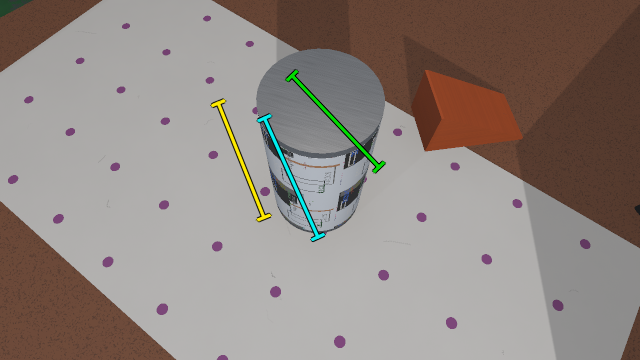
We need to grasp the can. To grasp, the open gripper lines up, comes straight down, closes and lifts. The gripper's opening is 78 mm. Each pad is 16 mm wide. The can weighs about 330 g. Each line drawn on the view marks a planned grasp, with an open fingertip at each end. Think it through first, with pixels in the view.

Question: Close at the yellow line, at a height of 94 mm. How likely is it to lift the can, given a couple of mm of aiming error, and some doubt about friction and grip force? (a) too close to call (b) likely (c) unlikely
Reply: Open fingertips: (218, 103) and (263, 217)
Way in: clear.
Between the pads: nothing. They close 8 mm to the side of it.
Answer: c
